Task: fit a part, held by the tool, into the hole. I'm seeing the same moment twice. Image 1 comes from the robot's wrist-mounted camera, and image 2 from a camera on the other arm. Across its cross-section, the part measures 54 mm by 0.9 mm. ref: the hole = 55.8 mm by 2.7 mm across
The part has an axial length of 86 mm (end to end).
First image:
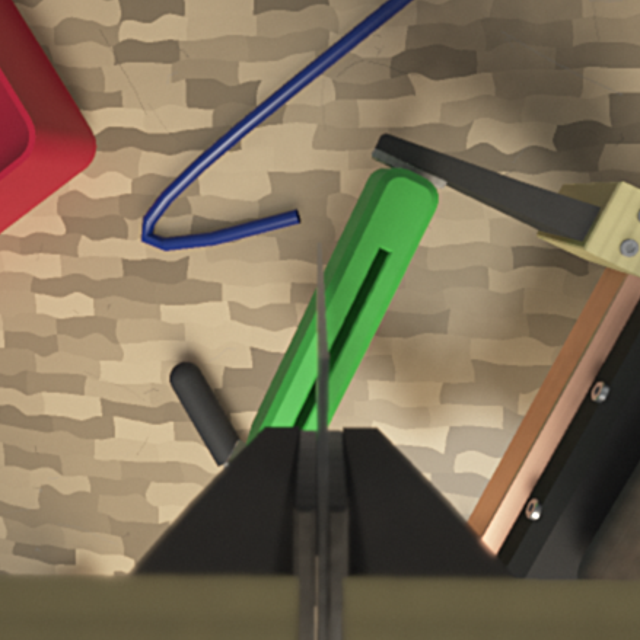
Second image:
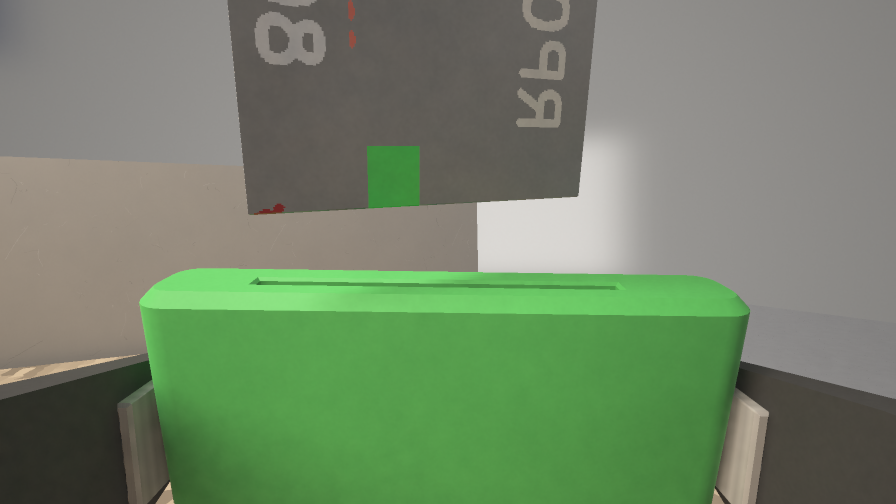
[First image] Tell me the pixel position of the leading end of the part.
[318, 365]

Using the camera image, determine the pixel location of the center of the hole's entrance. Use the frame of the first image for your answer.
[332, 356]

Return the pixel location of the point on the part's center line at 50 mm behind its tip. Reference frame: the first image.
[319, 468]

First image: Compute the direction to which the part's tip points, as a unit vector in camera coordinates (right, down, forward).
[0.00, -0.16, 0.99]

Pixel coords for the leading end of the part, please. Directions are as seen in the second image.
[438, 204]

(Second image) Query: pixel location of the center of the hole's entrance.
[438, 283]

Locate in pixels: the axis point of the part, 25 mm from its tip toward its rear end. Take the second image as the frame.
[440, 27]

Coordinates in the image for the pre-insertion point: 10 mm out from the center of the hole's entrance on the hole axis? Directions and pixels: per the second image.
[438, 219]

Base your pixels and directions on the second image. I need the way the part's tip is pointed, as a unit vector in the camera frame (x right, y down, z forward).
[-0.02, 0.96, 0.27]

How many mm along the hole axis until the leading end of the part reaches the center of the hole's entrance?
11.7 mm

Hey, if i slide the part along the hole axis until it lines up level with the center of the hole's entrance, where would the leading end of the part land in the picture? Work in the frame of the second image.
[437, 276]

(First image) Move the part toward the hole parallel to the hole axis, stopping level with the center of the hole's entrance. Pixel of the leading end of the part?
[319, 350]

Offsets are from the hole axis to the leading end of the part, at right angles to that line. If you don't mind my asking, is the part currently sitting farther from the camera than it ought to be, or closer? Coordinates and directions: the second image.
farther

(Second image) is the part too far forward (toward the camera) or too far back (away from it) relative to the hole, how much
too far back, 3.5 mm

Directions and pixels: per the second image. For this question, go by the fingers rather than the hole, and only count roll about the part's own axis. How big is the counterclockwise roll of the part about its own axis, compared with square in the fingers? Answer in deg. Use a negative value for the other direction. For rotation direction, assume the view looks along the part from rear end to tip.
0

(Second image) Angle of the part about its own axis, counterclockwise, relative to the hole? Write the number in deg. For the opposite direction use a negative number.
25

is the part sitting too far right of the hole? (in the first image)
no

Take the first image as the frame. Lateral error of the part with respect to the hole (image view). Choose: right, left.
Left

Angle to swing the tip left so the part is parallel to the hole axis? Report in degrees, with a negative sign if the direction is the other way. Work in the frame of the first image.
0
